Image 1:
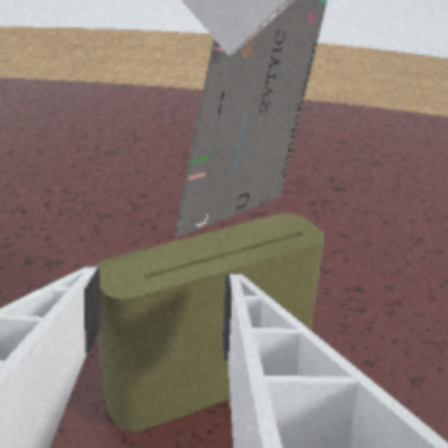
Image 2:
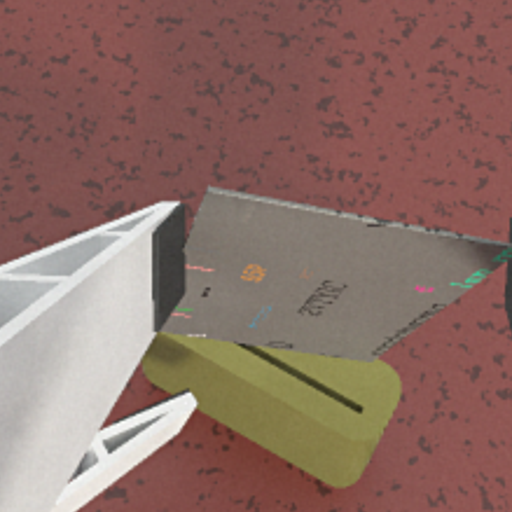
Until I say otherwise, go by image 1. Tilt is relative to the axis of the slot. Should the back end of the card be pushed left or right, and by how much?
Left, 10°

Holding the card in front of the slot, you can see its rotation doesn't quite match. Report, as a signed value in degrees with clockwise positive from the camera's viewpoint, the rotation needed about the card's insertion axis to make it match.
+25 degrees

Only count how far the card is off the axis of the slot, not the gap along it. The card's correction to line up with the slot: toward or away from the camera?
Away

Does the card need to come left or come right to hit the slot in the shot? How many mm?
Left, 1.1 mm

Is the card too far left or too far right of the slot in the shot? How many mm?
Right, 1.1 mm

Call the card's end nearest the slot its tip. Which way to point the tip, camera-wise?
Away from the camera.

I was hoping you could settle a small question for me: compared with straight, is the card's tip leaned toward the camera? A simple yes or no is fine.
Yes
